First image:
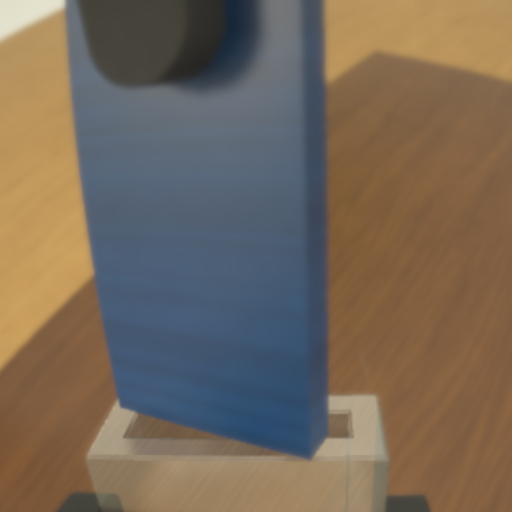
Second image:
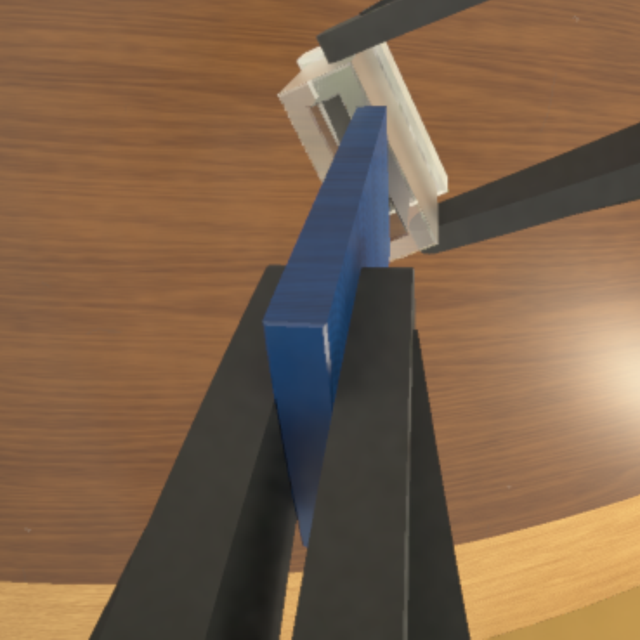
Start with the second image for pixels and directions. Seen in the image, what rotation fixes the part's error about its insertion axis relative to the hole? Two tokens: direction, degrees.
anticlockwise 24
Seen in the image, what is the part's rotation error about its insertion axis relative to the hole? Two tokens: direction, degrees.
clockwise 24
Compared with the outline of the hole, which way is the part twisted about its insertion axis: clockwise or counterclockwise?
It's twisted clockwise.
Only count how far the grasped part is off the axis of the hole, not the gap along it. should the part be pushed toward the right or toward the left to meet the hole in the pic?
toward the left
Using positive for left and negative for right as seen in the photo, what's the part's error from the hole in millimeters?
-2.5 mm
